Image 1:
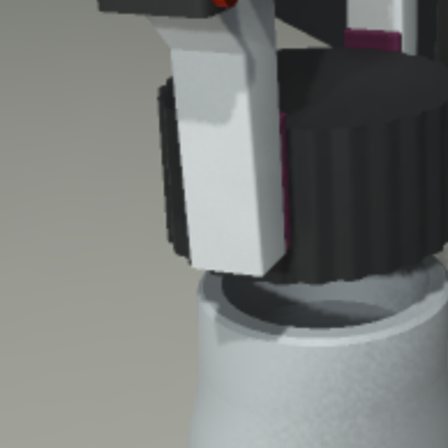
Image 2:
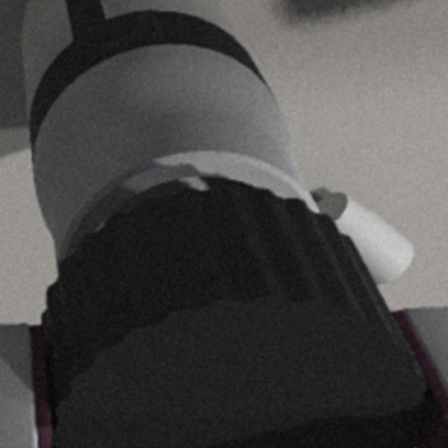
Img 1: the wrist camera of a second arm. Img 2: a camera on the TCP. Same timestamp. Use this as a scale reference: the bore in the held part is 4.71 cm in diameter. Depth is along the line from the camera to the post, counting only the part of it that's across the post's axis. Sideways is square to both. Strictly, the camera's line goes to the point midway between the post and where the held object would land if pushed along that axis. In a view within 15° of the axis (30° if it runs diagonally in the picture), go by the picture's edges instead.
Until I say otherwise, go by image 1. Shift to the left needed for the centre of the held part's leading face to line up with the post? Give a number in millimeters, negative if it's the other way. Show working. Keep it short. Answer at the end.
Leading end at [318, 219], post at [327, 277]
Gap along the axis ≈ 11.0 mm
Pushed straight on, it lands at [318, 275]
Its miss has a component of 8.5 px to the left
Scale that way ≈ 5.57 px/mm
Offset = 8.5 / 5.57 = 1.5 mm
So: -1.5

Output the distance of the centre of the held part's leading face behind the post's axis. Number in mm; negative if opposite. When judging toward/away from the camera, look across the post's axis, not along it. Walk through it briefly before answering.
Image 1: leading end at [318, 219], post at [327, 277]
Image 2: leading end at [201, 318], post at [191, 270]
Let g be the gap along the axis, d the offset away from image 1's camera, and s the offset to the right in image 1
s ≈ -1.5 mm
In image 1 it looks 10.2 mm out along the axis: 0.89 g + 0.45 d = 10.2
In image 2 it looks -0.7 mm across the axis (right is positive): -1.0 d - 0.09 s = -0.7
Solving: g = 11.0 mm, d = 0.8 mm
So: 0.8

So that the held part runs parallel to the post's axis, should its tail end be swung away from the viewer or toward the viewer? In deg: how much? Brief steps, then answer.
Leading end at [318, 219]
20 mm back along its center line: [315, 113]
If it were straight, that would be at [319, 114]
The difference has a component of 0.5 px away from the viewer
At about 1.79 px/mm, that's 0.5 / 1.79 = 0.3 mm
Its tail end leans asin(0.3 / 20) = 1° that way, so its leading end points toward the viewer
So: Toward, 1°

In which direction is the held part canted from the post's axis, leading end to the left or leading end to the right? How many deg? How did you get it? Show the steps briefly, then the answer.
Leading end at [318, 219]
20 mm back along its center line: [315, 113]
If it were straight, that would be at [319, 114]
The difference has a component of 4.2 px to the left
At about 5.8 px/mm, that's 4.2 / 5.8 = 0.7 mm
Its tail end leans asin(0.7 / 20) = 2° that way, so its leading end points to the right
So: Right, 2°

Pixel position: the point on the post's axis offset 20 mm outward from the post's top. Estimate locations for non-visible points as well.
[327, 174]

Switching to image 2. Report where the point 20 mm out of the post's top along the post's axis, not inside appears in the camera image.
[214, 346]

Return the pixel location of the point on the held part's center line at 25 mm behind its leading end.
[234, 435]

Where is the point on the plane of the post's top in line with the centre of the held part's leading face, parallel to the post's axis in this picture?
[189, 278]
